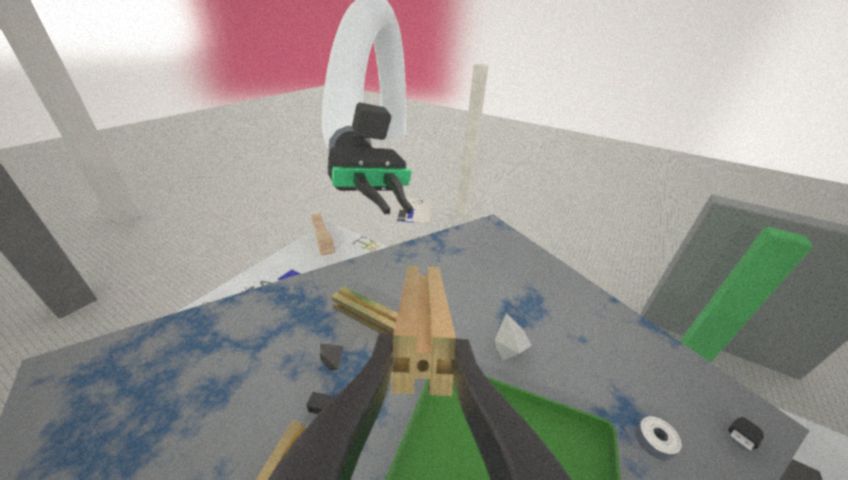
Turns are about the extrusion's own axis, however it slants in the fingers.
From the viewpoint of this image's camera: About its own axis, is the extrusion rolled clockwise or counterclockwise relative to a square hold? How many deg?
Counterclockwise, 1°
